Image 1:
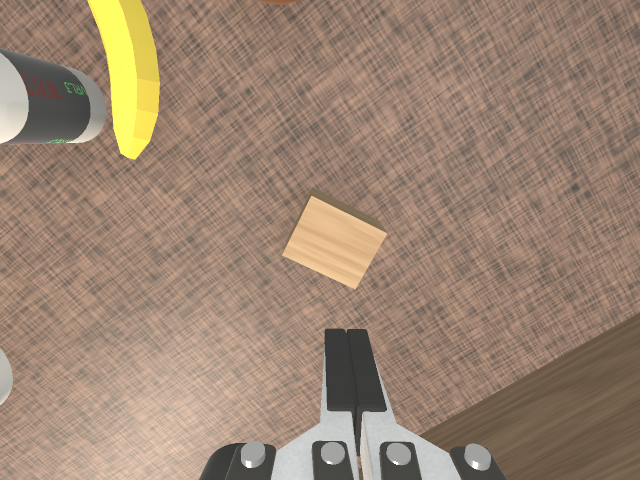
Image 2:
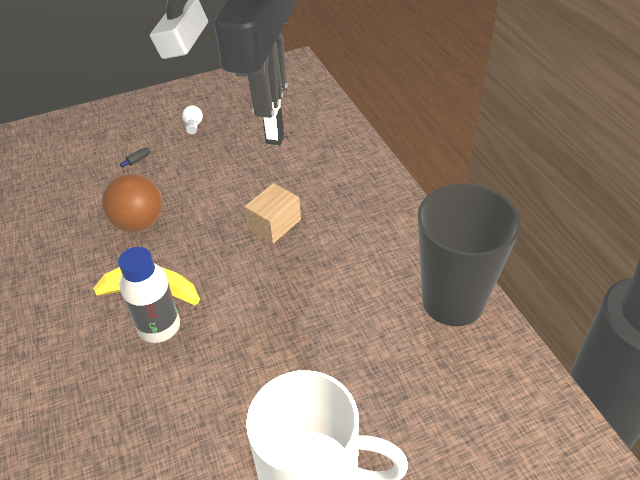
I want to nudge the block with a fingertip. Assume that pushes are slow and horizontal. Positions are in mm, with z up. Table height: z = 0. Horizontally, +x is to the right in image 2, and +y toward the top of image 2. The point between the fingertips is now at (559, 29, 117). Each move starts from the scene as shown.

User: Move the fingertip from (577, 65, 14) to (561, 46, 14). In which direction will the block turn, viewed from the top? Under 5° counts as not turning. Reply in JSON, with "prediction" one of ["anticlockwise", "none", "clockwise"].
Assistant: {"prediction": "none"}

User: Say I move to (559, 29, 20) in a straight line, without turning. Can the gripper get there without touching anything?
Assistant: No

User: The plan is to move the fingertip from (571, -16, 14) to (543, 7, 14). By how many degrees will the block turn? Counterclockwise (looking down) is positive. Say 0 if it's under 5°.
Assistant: -23

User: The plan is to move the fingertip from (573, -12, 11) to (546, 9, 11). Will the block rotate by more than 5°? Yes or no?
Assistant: Yes

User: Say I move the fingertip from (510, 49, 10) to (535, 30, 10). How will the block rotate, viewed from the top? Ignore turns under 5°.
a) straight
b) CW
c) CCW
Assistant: c

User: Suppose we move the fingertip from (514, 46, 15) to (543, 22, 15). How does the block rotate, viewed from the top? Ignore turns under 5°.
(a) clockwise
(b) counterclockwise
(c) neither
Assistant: b

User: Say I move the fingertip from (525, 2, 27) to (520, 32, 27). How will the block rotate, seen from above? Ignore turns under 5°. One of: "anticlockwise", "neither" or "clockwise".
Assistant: clockwise

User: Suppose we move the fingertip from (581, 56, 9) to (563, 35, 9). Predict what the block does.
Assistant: It slides, and turns clockwise by about 15° (seen from above).

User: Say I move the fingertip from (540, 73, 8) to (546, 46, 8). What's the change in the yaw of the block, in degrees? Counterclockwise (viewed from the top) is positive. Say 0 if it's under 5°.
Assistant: -16

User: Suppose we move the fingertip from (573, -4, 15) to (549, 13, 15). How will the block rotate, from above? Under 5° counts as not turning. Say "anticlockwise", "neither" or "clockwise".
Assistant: clockwise
